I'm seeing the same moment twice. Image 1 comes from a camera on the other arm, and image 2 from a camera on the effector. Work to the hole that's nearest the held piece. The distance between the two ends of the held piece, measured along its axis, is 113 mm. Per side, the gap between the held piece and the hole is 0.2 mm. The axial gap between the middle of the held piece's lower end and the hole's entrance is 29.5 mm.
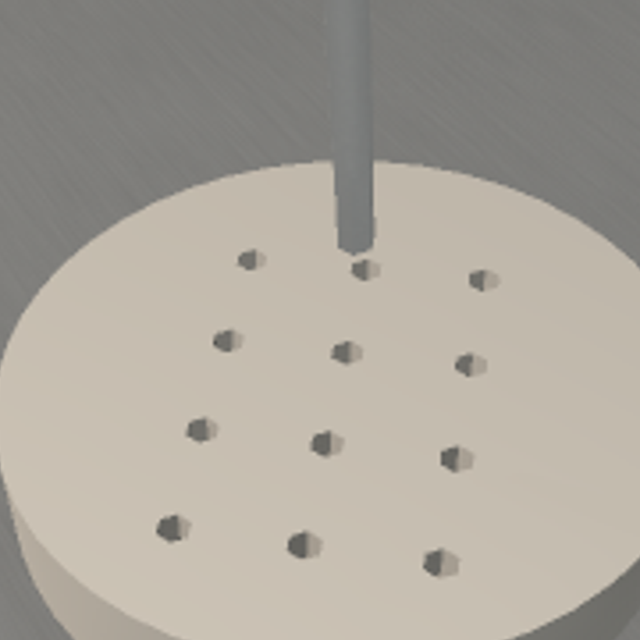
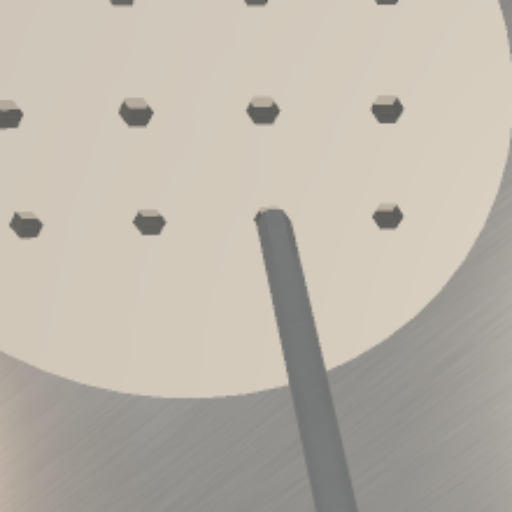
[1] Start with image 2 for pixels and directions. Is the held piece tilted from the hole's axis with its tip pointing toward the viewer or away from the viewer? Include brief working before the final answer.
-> Tip at (273, 221)
30 mm back along its center line: (312, 397)
If it were straight, that would be at (288, 386)
The difference has a component of 12.9 px away from the viewer
At about 8.46 px/mm, that's 12.9 / 8.46 = 1.5 mm
Its back end leans asin(1.5 / 30) = 3° that way, so its tip points toward the viewer
=> Toward
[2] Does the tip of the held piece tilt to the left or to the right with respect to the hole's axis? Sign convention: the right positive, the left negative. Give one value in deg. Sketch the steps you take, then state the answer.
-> Tip at (273, 221)
30 mm back along its center line: (312, 397)
If it were straight, that would be at (288, 386)
The difference has a component of 23.2 px to the right
At about 10.38 px/mm, that's 23.2 / 10.38 = 2.2 mm
Its back end leans asin(2.2 / 30) = 4° that way, so its tip points to the left
=> -4
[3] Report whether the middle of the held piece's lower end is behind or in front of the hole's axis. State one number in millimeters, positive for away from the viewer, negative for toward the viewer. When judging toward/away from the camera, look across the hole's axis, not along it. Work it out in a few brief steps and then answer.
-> Image 2: tip at (273, 221), hole at (263, 110)
Image 1: tip at (356, 243), hole at (327, 444)
Let g be the gap along the axis, d the offset away from image 2's camera, and s the offset to the right in image 2
s ≈ 0.1 mm
In image 2 it looks 11.4 mm out along the axis: 0.46 g + 0.89 d = 11.4
In image 1 it looks 19.6 mm out along the axis: 0.68 g + 0.09 d - 0.73 s = 19.6
Solving: g = 29.2 mm, d = -2.3 mm
=> -2.3
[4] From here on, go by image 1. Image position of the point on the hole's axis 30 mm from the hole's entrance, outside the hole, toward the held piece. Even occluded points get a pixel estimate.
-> (331, 237)
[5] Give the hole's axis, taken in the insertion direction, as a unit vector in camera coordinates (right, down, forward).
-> [0.10, 0.59, 0.80]
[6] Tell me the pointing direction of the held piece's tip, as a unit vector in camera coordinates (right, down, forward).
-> [0.17, 0.54, 0.83]
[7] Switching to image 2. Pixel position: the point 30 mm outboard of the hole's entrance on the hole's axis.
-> (274, 243)
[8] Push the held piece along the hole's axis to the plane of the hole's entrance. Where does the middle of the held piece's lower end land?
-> (262, 91)
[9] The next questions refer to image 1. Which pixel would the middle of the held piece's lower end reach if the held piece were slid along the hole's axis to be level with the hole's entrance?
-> (348, 447)
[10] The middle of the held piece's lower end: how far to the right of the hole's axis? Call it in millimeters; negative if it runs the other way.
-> 2.4
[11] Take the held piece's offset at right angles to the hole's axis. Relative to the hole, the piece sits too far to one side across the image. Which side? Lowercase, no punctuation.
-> right
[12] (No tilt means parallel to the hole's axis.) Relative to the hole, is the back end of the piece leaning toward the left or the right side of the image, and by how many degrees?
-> Toward the left side, 3 degrees
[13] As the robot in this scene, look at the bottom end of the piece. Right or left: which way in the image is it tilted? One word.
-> right
